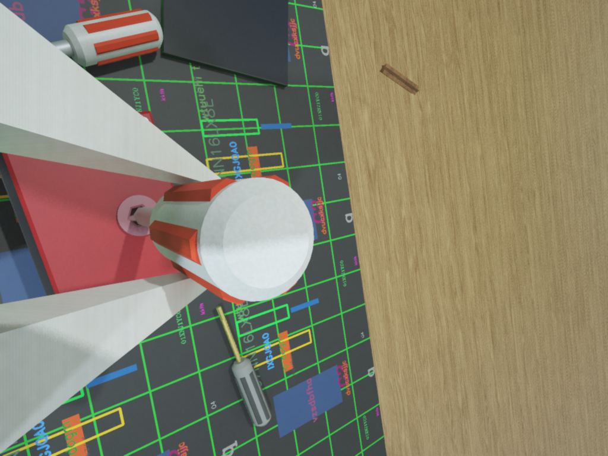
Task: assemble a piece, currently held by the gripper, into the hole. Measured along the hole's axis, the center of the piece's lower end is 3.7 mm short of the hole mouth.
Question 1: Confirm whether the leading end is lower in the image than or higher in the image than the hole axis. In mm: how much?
0.2 mm lower
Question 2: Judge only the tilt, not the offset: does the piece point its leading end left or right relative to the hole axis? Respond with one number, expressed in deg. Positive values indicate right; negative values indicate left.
+4
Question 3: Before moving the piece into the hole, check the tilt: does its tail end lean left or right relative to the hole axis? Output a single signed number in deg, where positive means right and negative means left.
-4
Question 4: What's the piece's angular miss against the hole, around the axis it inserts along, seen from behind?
17 degrees clockwise
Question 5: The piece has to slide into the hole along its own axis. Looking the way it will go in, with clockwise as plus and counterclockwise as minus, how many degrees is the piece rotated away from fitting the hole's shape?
+17°
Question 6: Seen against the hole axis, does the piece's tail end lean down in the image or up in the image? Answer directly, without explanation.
Down
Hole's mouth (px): [139, 215]
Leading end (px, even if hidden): [143, 215]
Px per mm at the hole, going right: 2.1
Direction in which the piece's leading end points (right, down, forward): [-0.52, -0.06, 0.85]
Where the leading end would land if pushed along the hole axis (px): [141, 216]
